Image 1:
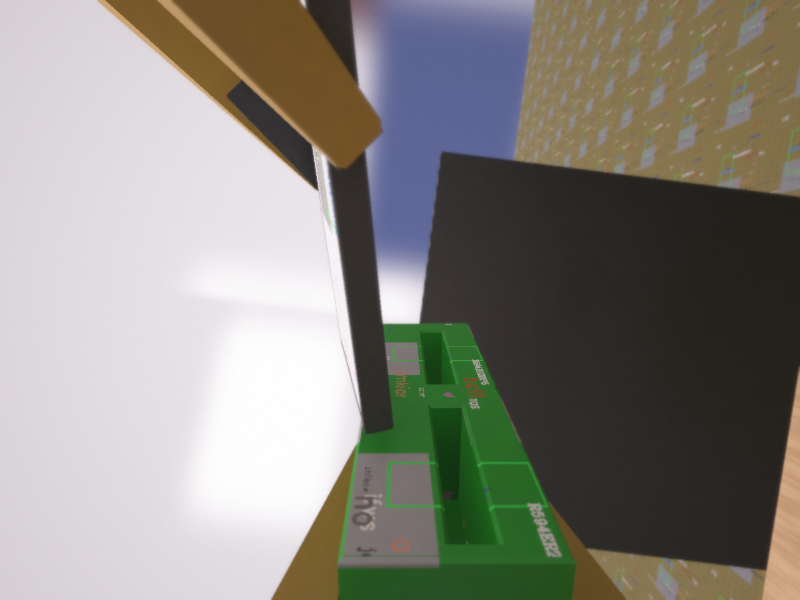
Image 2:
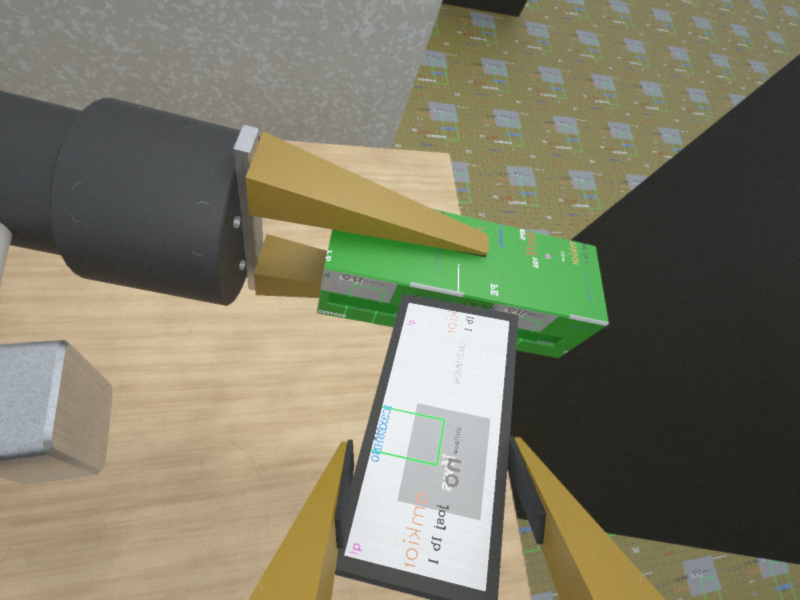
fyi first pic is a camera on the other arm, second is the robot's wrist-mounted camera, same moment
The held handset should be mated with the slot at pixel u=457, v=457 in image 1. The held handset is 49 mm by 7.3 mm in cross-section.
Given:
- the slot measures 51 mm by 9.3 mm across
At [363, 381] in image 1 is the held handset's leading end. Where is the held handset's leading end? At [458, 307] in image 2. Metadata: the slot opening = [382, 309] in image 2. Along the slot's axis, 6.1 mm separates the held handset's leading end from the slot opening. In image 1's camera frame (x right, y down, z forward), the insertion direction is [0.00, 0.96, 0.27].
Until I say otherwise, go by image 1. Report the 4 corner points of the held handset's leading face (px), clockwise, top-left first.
[344, 345], [359, 342], [389, 429], [369, 434]

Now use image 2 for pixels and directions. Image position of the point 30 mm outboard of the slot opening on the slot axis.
[375, 368]

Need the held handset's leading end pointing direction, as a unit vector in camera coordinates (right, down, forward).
[0.21, -0.78, 0.58]

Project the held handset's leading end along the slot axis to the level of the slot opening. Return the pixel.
[459, 295]

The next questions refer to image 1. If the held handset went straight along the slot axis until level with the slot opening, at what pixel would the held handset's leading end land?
[363, 399]

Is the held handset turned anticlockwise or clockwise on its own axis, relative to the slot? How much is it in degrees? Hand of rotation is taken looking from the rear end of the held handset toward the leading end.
14 degrees anticlockwise

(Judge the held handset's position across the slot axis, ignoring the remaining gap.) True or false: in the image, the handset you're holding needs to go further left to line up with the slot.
False

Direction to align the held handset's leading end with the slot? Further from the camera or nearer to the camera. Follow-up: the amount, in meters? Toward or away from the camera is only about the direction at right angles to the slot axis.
0.0286 m nearer

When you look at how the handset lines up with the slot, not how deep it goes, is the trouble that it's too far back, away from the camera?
Yes

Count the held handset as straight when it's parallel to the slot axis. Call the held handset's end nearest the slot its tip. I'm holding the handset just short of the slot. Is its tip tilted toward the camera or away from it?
Away from the camera.

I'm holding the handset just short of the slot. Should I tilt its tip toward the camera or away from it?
Toward the camera.
